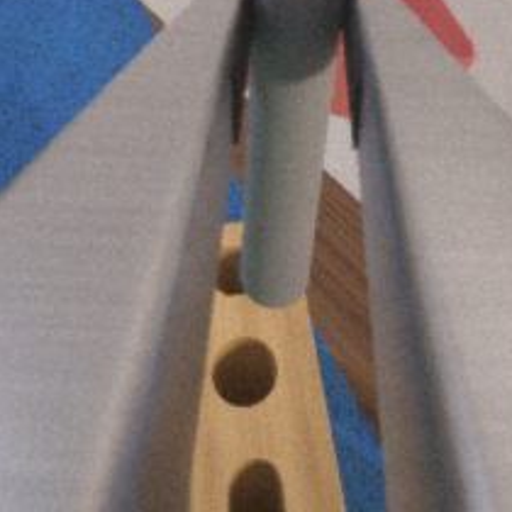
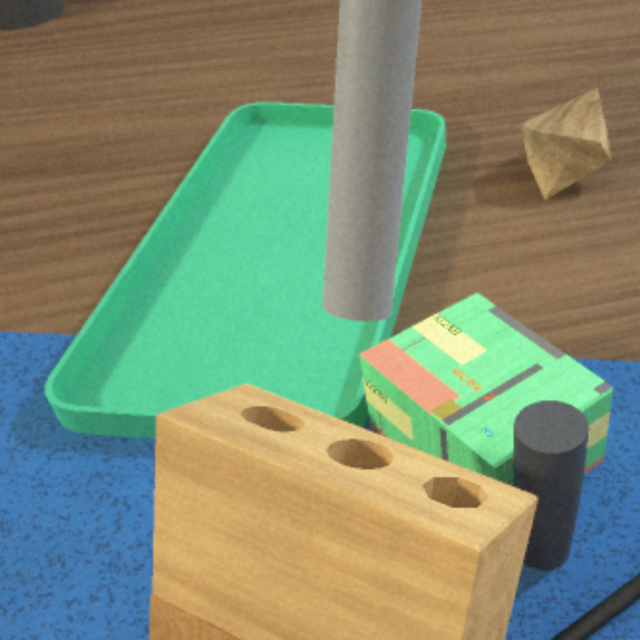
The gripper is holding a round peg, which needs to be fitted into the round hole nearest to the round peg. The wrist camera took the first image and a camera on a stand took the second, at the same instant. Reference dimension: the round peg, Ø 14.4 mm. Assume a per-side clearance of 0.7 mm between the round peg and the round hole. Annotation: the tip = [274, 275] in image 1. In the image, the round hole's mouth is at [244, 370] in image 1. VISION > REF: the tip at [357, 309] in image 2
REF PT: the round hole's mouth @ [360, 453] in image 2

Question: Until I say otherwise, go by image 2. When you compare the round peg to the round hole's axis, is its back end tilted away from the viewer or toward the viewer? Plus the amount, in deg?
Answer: 2 degrees toward
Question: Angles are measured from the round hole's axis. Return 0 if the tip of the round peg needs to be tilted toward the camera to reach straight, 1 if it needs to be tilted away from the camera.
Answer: 0
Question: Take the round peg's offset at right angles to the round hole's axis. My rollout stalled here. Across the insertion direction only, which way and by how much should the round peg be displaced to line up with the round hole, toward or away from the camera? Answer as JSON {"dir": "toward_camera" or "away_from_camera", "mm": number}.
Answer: {"dir": "away_from_camera", "mm": 5.2}
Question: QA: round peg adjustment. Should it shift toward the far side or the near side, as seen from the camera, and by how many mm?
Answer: Far side, 5.2 mm
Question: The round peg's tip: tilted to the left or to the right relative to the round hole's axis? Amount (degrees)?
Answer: 2 degrees right
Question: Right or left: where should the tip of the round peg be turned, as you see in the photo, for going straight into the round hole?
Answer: left
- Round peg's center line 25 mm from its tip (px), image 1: [281, 193]
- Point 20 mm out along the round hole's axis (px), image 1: [242, 319]
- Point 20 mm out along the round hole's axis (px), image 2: [371, 375]
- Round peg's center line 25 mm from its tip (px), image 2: [366, 189]
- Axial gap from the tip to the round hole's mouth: 36.2 mm
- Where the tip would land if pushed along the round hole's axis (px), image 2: [338, 461]
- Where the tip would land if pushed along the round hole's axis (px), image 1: [274, 372]
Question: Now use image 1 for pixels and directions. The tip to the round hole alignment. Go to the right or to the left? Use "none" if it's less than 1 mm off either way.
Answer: Left
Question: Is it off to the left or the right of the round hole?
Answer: right
